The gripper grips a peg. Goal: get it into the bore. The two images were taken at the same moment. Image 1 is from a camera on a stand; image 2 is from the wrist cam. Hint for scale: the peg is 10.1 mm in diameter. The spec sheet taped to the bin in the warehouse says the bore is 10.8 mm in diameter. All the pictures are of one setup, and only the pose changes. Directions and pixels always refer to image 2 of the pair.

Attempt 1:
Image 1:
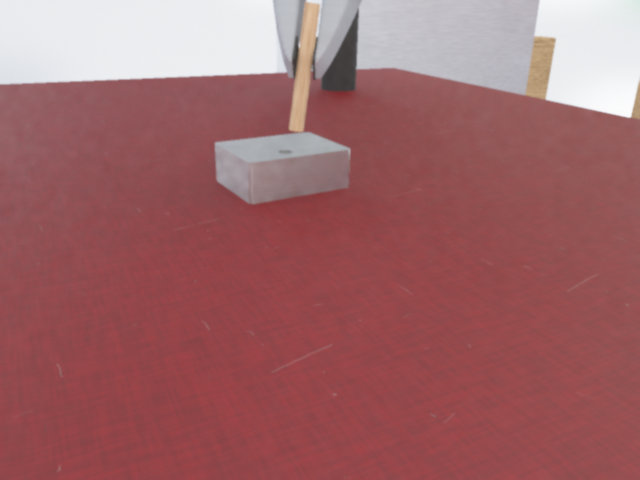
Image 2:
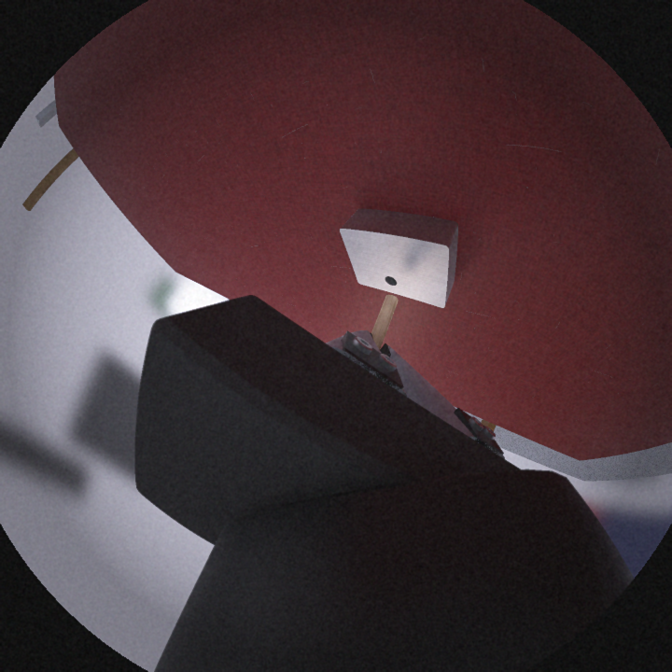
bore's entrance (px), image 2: (390, 281)
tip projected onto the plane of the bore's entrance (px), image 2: (399, 284)

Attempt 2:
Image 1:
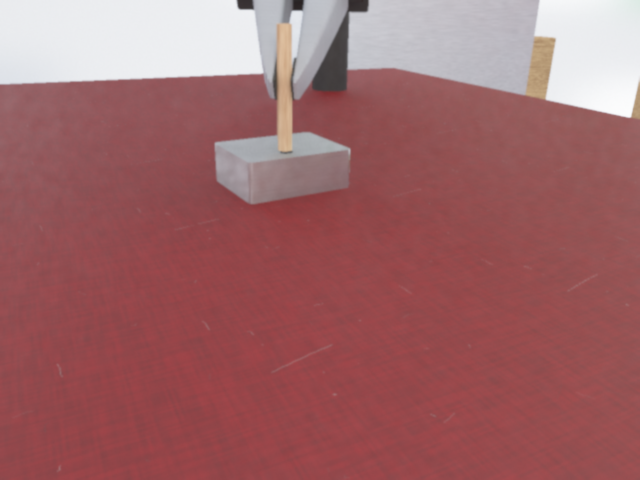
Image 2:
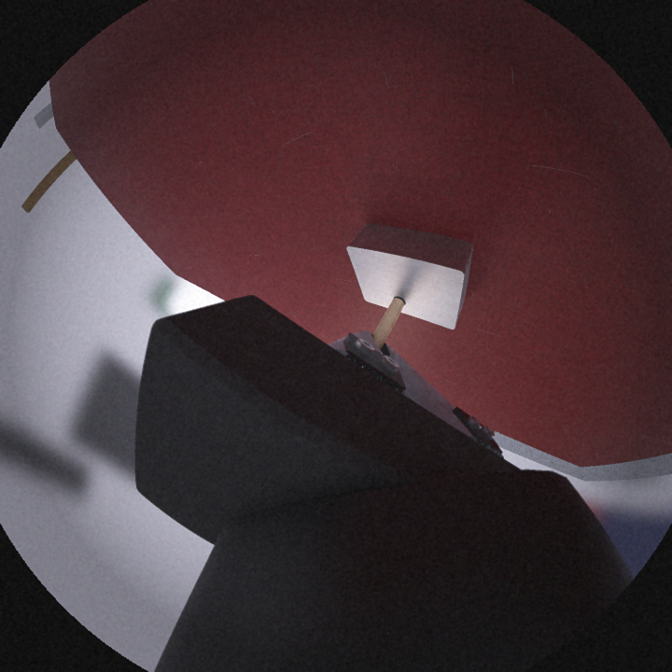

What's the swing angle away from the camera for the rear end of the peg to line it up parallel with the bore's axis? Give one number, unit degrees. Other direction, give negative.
0
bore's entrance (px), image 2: (399, 300)
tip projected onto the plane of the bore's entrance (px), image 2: (399, 300)

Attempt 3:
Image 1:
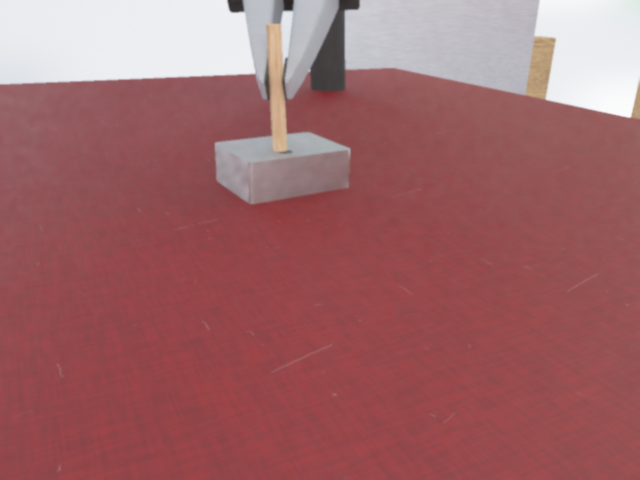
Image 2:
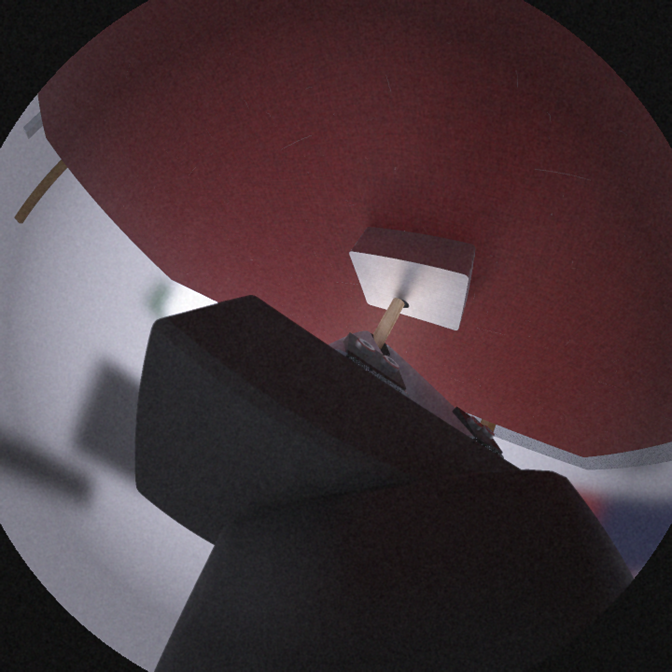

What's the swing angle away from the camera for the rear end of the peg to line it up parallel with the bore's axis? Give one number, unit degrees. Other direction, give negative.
1
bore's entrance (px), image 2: (402, 303)
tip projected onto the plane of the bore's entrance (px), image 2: (399, 301)
